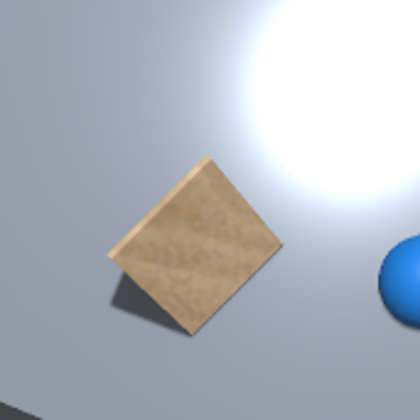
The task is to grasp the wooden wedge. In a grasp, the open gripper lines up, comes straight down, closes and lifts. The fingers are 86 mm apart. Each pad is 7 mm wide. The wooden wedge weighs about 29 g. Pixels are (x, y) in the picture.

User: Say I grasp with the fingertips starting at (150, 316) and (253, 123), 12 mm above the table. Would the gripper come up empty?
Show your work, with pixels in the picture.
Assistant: Way in: clear.
The fingers overlap it by 30 mm from their tips.
Width at the pads: 54 mm
Once gripped, the pads press on it about 15° from head-on.
Weight: about 29 g
Center of mass: (190, 241), 5 mm horizontally from the middle of where it's gripped
The pads can hold that.
Answer: No.
